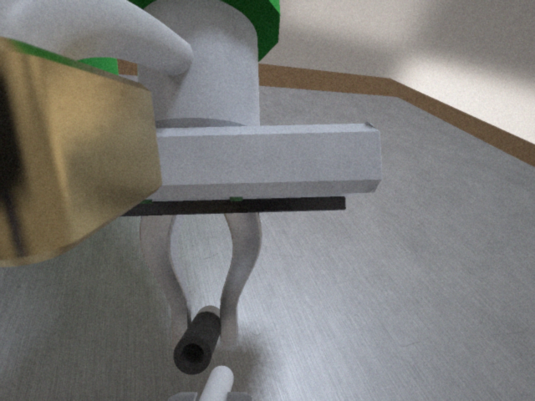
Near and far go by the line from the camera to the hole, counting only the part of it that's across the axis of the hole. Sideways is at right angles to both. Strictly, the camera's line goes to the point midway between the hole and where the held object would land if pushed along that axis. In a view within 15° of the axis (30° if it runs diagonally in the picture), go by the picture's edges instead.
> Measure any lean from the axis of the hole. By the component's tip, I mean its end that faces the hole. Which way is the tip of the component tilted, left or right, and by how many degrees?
Right, 3 degrees
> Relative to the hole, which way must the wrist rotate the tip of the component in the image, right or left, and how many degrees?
Left, 3 degrees
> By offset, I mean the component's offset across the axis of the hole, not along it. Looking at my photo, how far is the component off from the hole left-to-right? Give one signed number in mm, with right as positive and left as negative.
+12 mm
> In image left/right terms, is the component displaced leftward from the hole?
No
